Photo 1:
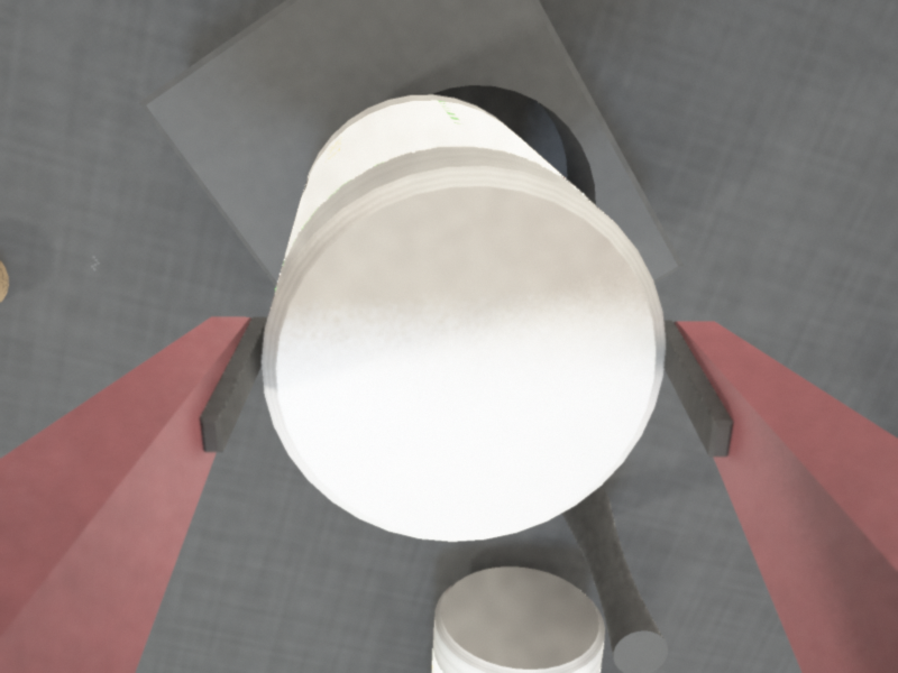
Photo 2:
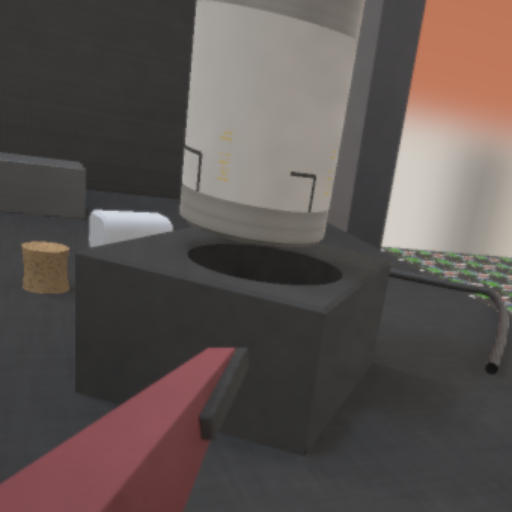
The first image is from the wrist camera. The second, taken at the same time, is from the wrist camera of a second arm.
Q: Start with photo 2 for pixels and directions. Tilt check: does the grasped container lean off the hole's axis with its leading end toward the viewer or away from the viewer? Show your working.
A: If it were straight, the grasped container would be seen about 80° from end-on
It's seen about 78° from end-on
Its back end leans 80 - 78 = 2° toward the viewer, so its leading end points away from the viewer
Final answer: Away

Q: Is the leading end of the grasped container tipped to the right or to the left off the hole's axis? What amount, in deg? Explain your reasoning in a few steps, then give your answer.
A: Leading end at [253, 228]
50 mm back along its center line: [271, 84]
If it were straight, that would be at [268, 84]
The difference has a component of 3.2 px to the right
At about 2.99 px/mm, that's 3.2 / 2.99 = 1.1 mm
Its back end leans asin(1.1 / 50) = 1° that way, so its leading end points to the left
Final answer: 1 degree left

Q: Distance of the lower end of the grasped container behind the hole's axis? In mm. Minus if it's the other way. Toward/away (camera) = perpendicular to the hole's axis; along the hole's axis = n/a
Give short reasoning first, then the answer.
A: Photo 2: leading end at [253, 228], hole at [267, 263]
Photo 1: leading end at [423, 218], hole at [475, 211]
Let g be the gap along the axis, d the offset away from photo 2's camera, and s the offset to the right in photo 2
s ≈ -6.4 mm
In photo 2 it looks 11.9 mm out along the axis: 0.97 g + 0.22 d = 11.9
In photo 1 it looks -2.5 mm out along the axis: 0.24 g - 0.81 d - 0.53 s = -2.5
Solving: g = 9.9 mm, d = 10.2 mm
Final answer: 10.2
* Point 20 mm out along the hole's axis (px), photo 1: [483, 232]
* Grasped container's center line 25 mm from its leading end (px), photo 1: [432, 248]
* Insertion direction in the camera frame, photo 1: [-0.06, -0.36, 0.93]
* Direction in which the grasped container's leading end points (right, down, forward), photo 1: [-0.09, -0.36, 0.93]
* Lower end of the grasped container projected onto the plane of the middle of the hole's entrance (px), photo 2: [250, 254]
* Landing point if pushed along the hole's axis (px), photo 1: [422, 208]

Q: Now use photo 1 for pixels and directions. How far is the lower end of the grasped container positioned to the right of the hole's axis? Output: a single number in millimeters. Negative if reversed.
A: -12.1
